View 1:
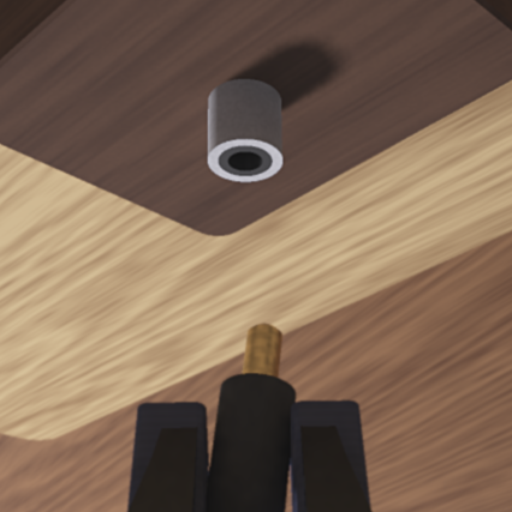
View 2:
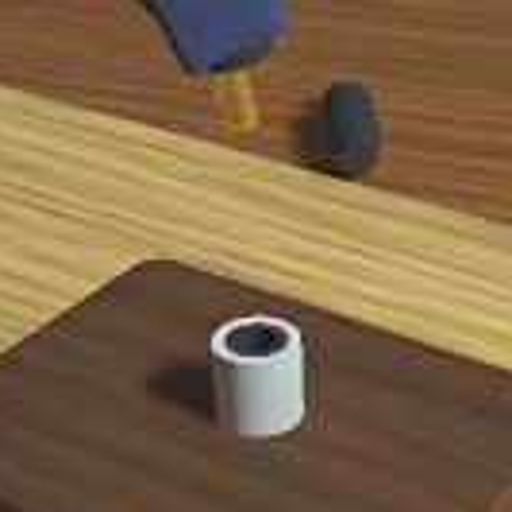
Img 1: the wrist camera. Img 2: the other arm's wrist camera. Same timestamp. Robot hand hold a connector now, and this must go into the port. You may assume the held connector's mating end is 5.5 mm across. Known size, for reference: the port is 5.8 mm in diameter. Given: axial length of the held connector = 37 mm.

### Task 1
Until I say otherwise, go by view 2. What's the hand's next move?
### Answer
Tilt the connector's tail end 7° right and 7° away from the camera, pivoting on its tip. Move the connector 3 mm towards the camera. Then slide it straight in.
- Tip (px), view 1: [265, 330]
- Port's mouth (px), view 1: [245, 161]
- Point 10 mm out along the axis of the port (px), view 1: [245, 212]
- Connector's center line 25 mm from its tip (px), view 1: [248, 477]
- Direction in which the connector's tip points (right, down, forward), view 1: [0.08, -0.85, 0.52]
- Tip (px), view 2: [242, 123]
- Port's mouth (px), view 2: [256, 340]
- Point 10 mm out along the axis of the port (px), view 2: [253, 277]
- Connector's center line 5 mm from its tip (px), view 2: [236, 90]
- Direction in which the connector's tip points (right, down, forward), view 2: [0.10, 0.72, 0.69]
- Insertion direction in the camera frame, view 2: [0.00, 0.81, 0.59]
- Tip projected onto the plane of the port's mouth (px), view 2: [253, 329]
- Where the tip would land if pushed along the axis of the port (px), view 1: [262, 161]
